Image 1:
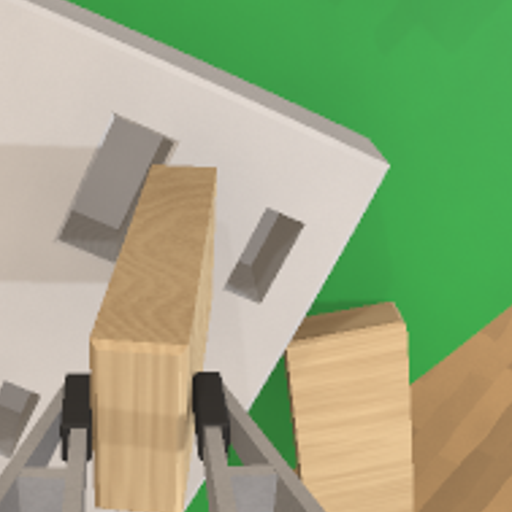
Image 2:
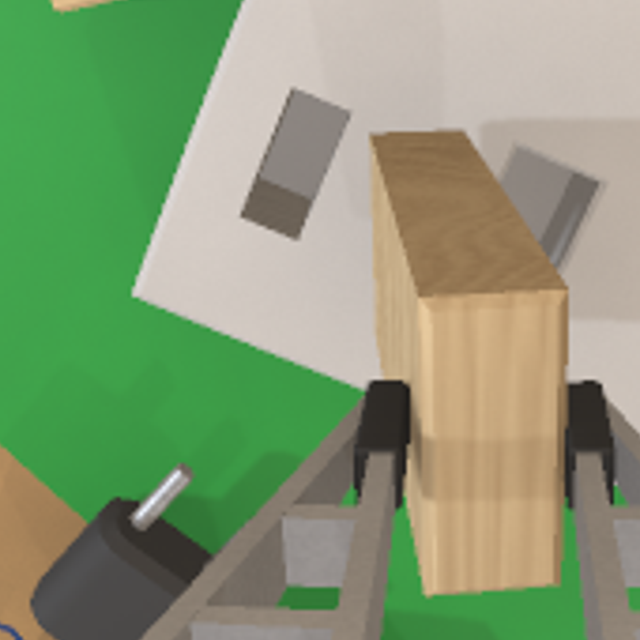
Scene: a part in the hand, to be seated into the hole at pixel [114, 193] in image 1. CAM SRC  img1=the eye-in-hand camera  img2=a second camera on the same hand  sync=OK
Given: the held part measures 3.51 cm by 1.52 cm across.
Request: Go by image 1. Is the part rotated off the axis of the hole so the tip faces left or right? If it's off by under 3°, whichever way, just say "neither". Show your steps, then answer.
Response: Tip at [183, 232]
50 mm back along its center line: [159, 338]
If it were straight, that would be at [191, 331]
The difference has a component of 31.3 px left
At about 5.28 px/mm, that's 31.3 / 5.28 = 5.9 mm
Its tail end leans asin(5.9 / 50) = 7° that way, so its tip points right
Final answer: Right
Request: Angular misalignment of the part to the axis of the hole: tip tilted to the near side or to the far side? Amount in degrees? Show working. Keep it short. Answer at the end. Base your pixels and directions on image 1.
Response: If it were straight, the part would be seen about 22° from end-on
It's seen about 25° from end-on
Its tail end leans 25 - 22 = 3° to the far side, so its tip points to the near side
Final answer: Near side, 3°
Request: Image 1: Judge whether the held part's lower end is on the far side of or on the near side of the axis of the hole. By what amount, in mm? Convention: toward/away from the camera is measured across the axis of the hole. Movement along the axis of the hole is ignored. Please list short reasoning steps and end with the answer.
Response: Image 1: tip at [183, 232], hole at [114, 193]
Image 2: tip at [417, 234], hole at [516, 257]
Let g be the gap along the axis, d the offset away from image 1's camera, and s the offset to the right in image 1
s ≈ 16.8 mm
In image 1 it looks 7.3 mm out along the axis: 0.34 g + 0.93 d - 0.11 s = 7.3
In image 2 it looks -6.4 mm out along the axis: 0.34 g - 0.93 d - 0.16 s = -6.4
Solving: g = 8.0 mm, d = 6.9 mm
Final answer: Far side, 6.9 mm
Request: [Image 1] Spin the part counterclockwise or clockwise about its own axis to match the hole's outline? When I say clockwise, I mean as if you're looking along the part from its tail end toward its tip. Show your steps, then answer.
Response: Across its tip, its midline runs from [156, 231] to [209, 233]
Matched to the hole, that would run from [159, 221] to [207, 243]
So it's rolled about 24° counterclockwise
Final answer: Clockwise
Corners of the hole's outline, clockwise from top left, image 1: [114, 117], [174, 143], [114, 265], [57, 241]
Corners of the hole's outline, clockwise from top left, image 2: [517, 148], [601, 184], [514, 359], [433, 327]
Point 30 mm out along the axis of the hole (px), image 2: [527, 324]
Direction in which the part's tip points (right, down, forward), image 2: [-0.12, -0.25, 0.96]
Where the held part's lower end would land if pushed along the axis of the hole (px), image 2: [418, 219]
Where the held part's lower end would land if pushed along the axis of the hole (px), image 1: [182, 220]
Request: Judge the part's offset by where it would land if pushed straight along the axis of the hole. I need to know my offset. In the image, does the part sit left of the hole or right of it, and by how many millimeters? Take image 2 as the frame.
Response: Left of it, 16.4 mm
